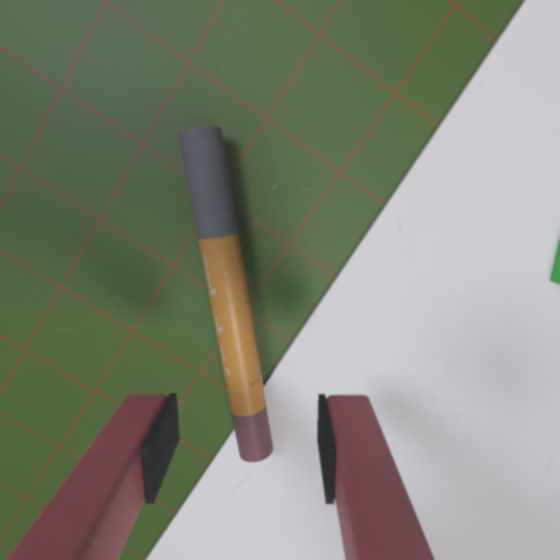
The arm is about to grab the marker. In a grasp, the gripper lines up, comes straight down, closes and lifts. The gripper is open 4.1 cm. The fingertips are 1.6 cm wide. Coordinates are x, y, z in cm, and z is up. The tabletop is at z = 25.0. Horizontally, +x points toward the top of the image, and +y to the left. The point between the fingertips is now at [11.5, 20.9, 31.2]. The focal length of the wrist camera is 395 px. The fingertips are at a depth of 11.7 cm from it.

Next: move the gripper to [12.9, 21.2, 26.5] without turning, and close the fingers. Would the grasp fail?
Yes.
